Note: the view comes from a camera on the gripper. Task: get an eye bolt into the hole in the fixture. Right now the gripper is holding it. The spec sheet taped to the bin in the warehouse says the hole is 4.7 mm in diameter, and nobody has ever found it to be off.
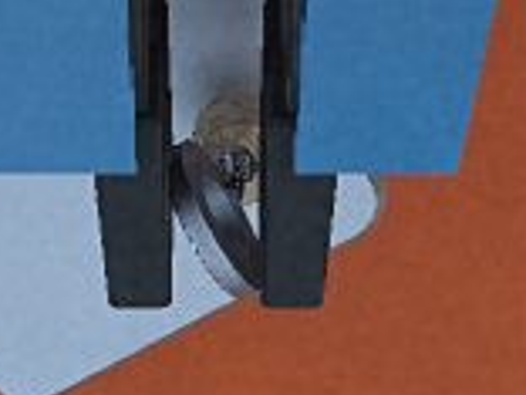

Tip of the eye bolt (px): [234, 165]
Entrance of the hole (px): [237, 166]
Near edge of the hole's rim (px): [237, 147]
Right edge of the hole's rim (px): [257, 166]
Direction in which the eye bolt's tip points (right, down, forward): [0.11, -0.44, 0.89]
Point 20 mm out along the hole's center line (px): [240, 238]
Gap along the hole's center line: 2 mm
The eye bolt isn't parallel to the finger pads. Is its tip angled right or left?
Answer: Right
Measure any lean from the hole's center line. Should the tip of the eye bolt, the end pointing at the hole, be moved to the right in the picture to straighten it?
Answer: No
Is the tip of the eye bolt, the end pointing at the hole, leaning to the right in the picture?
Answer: Yes
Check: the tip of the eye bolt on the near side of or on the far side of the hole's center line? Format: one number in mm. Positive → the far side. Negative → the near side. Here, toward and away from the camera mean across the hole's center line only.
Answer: -1
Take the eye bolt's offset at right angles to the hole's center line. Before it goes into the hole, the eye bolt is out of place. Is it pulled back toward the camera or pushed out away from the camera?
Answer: Pulled back
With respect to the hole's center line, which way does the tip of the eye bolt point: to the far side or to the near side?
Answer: Far side
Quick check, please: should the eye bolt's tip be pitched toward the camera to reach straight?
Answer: Yes
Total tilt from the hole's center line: 9 deg
